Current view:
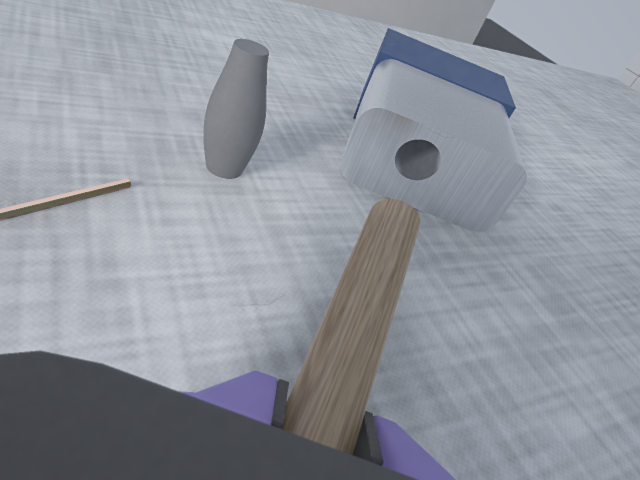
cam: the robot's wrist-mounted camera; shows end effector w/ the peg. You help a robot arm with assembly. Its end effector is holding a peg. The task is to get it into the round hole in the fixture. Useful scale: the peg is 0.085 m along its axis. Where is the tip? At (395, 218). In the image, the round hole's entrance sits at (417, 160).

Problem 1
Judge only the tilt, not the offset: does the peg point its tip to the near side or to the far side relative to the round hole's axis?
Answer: near side
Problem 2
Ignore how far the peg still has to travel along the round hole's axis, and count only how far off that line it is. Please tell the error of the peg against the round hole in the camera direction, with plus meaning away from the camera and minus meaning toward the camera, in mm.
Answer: -2.3 mm
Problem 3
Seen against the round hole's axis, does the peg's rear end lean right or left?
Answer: left
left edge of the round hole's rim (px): (394, 159)
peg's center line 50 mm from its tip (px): (348, 345)
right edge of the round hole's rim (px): (440, 161)
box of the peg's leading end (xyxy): [373, 199, 417, 235]
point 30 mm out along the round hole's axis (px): (415, 201)
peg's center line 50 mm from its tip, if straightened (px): (380, 340)
